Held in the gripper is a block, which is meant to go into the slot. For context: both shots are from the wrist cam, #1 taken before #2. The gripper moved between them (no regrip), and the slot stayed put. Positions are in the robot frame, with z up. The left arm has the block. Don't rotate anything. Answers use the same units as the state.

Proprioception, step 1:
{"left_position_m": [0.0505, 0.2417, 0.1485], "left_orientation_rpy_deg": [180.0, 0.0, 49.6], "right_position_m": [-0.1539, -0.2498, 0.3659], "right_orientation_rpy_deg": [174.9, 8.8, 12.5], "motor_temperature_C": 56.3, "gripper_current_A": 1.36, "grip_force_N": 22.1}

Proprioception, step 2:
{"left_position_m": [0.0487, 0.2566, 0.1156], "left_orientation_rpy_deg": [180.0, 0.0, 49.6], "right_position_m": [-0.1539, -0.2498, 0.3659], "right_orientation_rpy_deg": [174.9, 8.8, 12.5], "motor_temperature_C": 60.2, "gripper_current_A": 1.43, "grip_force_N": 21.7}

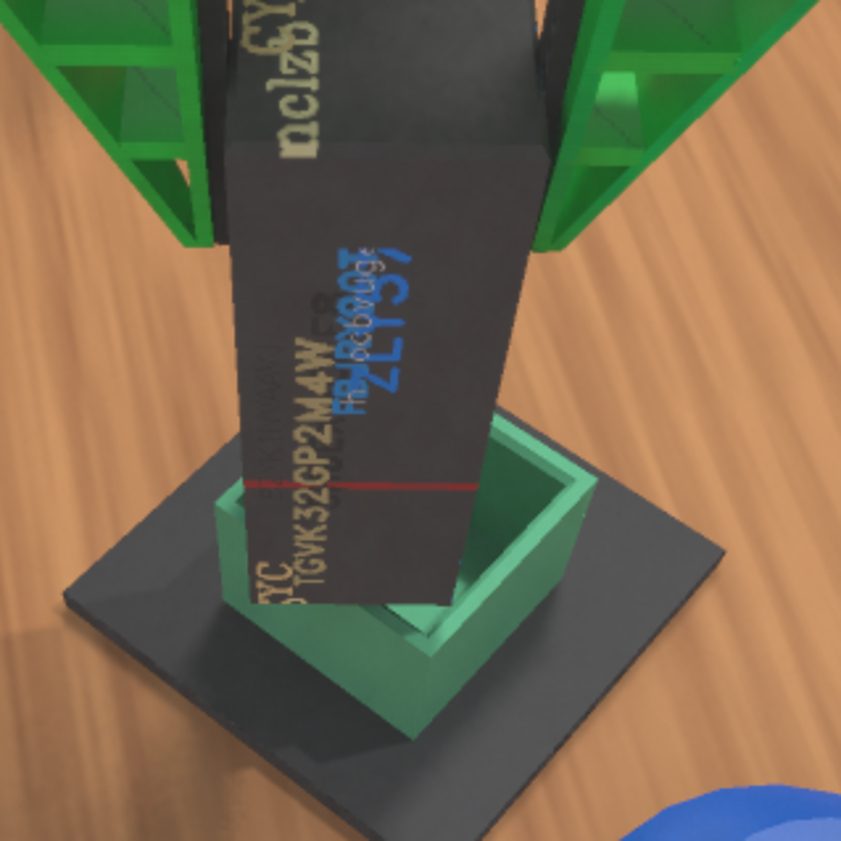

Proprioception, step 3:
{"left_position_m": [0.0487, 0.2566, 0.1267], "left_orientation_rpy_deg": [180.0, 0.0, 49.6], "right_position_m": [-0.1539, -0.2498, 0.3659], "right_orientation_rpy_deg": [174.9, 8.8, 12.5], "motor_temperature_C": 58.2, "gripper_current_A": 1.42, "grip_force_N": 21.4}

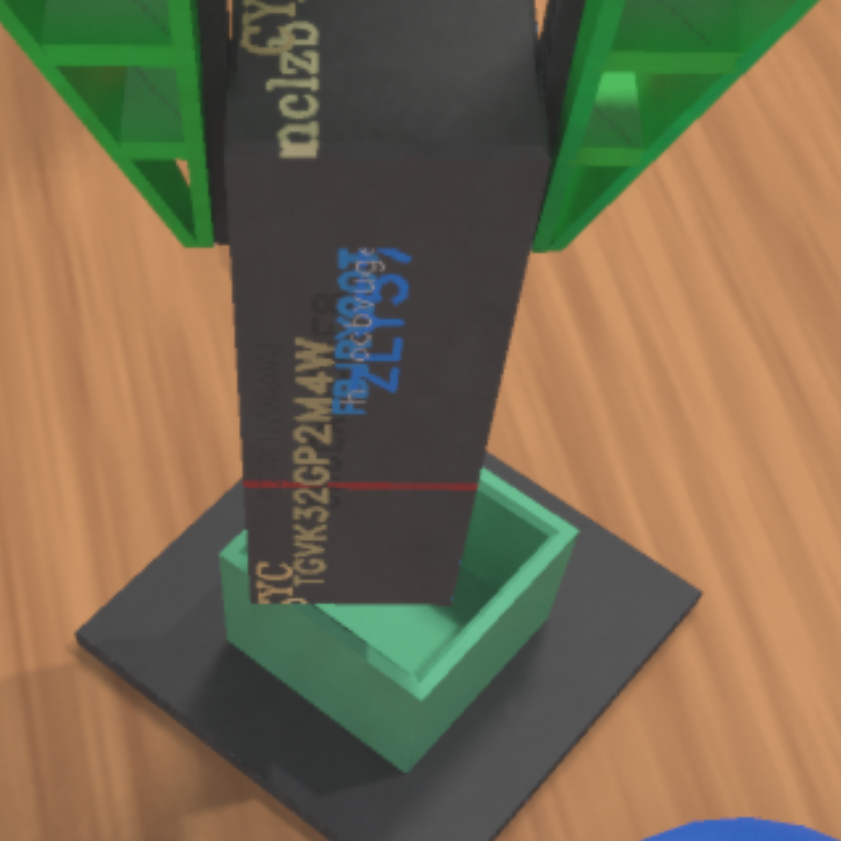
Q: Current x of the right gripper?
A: -0.1539 m

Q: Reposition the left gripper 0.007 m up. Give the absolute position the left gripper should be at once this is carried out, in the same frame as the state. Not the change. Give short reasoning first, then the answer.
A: Now at [0.0487, 0.2566, 0.1267]
Move by [0.0000, 0.0000, 0.0070]
x: 0.0487 + 0.0000 = 0.0487
y: 0.2566 + 0.0000 = 0.2566
z: 0.1267 + 0.0070 = 0.1337
Answer: [0.0487, 0.2566, 0.1337]
